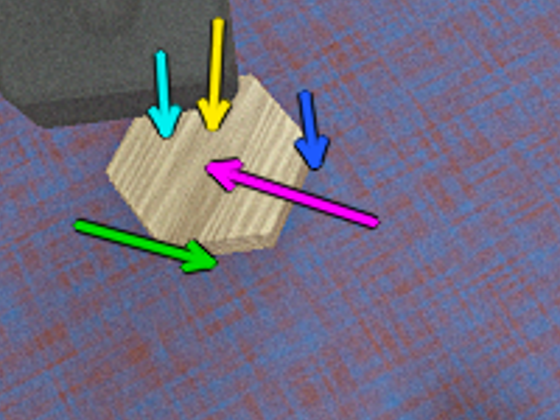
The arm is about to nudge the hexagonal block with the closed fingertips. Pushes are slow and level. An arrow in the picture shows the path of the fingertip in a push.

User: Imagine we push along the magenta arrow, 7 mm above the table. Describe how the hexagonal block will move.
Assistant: It slides along with almost no turn.
